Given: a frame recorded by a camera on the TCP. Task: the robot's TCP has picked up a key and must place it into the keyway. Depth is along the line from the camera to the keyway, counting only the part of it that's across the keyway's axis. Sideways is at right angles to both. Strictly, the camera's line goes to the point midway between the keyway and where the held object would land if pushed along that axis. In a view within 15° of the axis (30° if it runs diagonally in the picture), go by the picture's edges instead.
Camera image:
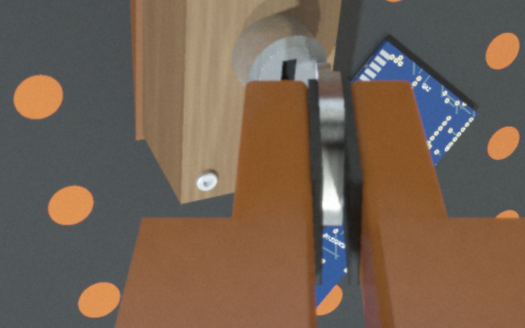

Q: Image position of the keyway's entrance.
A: x=288, y=73
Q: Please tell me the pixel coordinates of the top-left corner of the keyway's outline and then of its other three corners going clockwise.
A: x=282, y=60, x=296, y=58, x=294, y=86, x=279, y=88
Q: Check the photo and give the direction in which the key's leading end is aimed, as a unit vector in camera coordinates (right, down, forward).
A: [0.00, -0.43, 0.90]
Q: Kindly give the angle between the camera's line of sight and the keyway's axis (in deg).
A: 41 deg
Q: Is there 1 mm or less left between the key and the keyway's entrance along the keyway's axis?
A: Yes
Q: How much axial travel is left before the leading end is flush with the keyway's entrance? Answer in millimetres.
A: 1 mm
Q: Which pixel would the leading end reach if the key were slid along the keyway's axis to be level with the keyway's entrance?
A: x=321, y=64
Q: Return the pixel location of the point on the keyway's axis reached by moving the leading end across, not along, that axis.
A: x=290, y=76
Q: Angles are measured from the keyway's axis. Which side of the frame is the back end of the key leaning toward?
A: Left
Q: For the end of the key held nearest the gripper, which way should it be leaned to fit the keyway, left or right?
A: right
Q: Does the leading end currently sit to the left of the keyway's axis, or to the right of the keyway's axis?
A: Right
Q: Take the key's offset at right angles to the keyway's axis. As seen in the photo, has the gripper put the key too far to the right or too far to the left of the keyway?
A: It has put it too far to the right.
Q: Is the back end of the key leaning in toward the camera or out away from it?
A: toward
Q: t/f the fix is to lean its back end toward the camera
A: false
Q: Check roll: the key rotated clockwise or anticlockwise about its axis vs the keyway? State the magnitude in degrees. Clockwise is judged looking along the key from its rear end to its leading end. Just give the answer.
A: Anticlockwise, 3 deg
